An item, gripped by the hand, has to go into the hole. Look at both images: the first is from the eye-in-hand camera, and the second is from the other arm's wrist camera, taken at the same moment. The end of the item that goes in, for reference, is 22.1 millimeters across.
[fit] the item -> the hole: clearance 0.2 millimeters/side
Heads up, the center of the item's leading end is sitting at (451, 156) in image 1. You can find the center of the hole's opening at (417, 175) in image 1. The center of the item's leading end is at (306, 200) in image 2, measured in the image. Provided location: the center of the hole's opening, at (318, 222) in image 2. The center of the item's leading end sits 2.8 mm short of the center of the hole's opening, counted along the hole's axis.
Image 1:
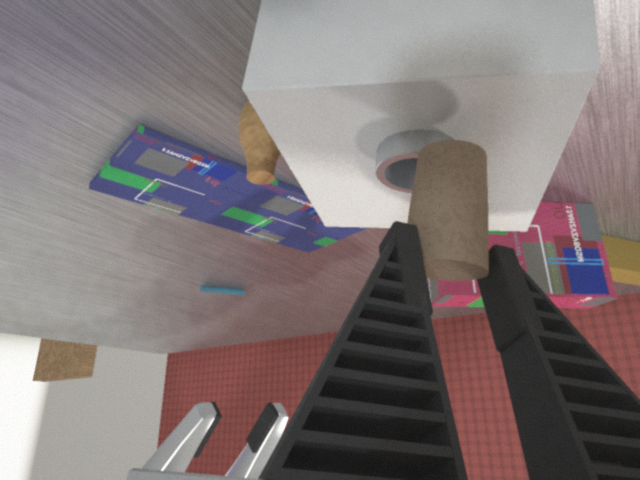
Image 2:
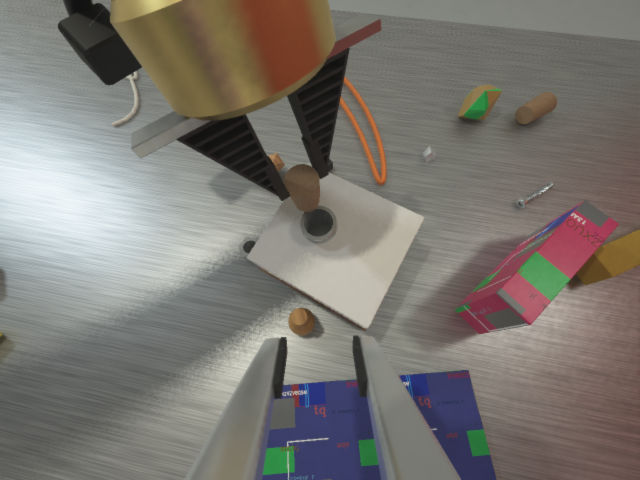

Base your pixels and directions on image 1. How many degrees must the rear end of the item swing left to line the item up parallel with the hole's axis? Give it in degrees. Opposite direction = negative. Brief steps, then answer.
Leading end at (451, 156)
30 mm back along its center line: (445, 252)
If it were straight, that would be at (448, 251)
The difference has a component of 3.3 px left
At about 3.71 px/mm, that's 3.3 / 3.71 = 0.9 mm
Its rear end leans asin(0.9 / 30) = 2° that way, so its leading end points right
Final answer: -2

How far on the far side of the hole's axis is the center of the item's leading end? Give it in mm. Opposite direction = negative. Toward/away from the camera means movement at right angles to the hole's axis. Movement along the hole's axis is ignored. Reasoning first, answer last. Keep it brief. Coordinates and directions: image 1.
Image 1: leading end at (451, 156), hole at (417, 175)
Image 2: leading end at (306, 200), hole at (318, 222)
Let g be the gap along the axis, d the offset away from image 1's camera, and s the offset to the right in image 1
s ≈ 10.4 mm
In image 1 it looks -5.8 mm out along the axis: 0.88 g + 0.48 d - 0.02 s = -5.8
In image 2 it looks 19.1 mm out along the axis: 0.35 g - 0.67 d + 0.65 s = 19.1
Solving: g = 2.9 mm, d = -16.9 mm
Final answer: -16.9

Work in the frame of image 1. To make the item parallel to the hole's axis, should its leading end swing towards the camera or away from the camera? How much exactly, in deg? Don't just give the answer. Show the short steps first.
If it were straight, the item would be seen about 59° from end-on
It's seen about 62° from end-on
Its rear end leans 62 - 59 = 3° away from the camera, so its leading end points towards the camera
Final answer: 3 degrees away
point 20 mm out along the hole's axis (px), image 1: (413, 229)
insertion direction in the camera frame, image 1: [0.12, -0.94, 0.33]
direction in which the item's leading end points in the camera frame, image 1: [0.14, -0.95, 0.28]
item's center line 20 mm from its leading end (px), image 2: (304, 189)
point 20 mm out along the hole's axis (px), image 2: (315, 212)
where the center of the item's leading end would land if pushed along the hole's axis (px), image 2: (307, 201)
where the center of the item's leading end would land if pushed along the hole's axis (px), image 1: (452, 148)
